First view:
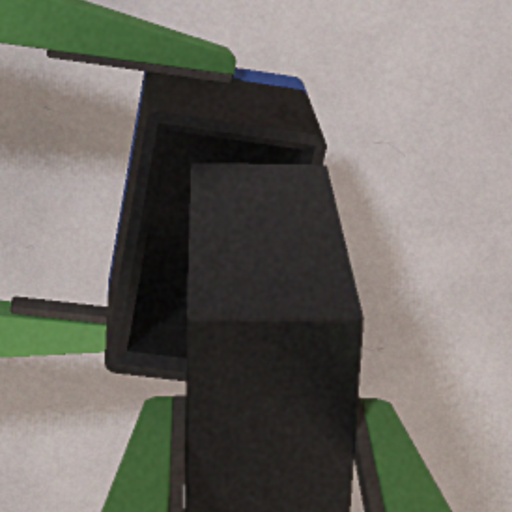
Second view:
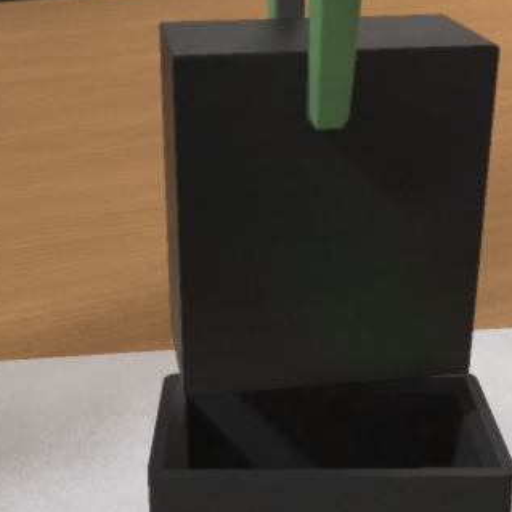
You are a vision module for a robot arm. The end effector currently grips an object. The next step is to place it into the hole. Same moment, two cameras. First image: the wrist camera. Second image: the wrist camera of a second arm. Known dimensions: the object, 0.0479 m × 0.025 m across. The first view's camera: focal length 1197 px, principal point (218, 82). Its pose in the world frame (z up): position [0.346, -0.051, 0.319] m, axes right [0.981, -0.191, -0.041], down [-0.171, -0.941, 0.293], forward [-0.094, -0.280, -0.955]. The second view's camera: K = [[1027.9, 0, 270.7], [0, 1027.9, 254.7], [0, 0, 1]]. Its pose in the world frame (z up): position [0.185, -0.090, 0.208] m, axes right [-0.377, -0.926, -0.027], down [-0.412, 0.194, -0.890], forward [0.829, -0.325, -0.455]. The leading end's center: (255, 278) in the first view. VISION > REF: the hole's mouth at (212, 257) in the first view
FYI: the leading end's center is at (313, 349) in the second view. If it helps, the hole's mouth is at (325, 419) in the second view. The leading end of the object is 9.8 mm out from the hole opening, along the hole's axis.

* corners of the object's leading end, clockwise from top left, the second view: (170, 326), (423, 307), (469, 373), (183, 398)
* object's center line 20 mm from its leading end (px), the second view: (316, 244)
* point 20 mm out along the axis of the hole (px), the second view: (328, 312)
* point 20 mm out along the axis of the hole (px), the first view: (218, 309)
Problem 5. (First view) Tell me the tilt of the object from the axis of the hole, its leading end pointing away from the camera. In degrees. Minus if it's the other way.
+1
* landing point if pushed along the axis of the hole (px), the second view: (312, 399)
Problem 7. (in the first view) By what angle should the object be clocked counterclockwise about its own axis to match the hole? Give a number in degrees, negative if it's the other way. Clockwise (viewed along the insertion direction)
-9
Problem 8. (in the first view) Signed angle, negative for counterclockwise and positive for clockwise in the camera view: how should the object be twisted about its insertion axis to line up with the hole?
9°
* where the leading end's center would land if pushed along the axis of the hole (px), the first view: (250, 254)
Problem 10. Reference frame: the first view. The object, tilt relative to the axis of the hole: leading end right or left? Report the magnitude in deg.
3° right
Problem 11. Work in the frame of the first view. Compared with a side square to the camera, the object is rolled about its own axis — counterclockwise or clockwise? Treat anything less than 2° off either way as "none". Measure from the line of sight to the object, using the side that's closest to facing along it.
clockwise
